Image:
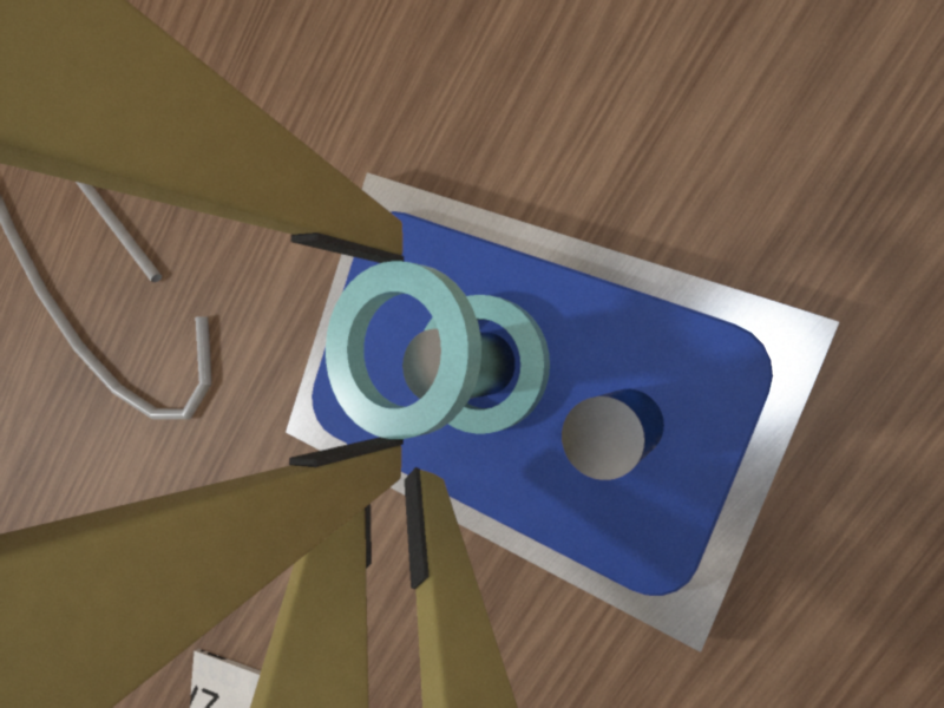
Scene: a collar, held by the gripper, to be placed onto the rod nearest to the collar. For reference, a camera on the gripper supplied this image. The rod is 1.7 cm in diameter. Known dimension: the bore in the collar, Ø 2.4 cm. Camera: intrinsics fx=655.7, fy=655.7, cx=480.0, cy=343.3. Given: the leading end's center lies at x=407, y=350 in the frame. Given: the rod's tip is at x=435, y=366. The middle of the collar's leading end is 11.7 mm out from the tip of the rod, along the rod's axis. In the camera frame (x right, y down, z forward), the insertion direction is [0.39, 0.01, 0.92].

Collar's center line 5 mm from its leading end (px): x=393, y=350
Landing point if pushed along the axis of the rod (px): x=433, y=350
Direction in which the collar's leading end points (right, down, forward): [0.50, 0.00, 0.87]
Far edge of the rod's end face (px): x=402, y=366
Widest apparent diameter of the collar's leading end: 171 px
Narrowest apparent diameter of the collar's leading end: 139 px

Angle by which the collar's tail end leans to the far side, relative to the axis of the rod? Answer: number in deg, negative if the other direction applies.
7

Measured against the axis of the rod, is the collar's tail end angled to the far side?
Yes
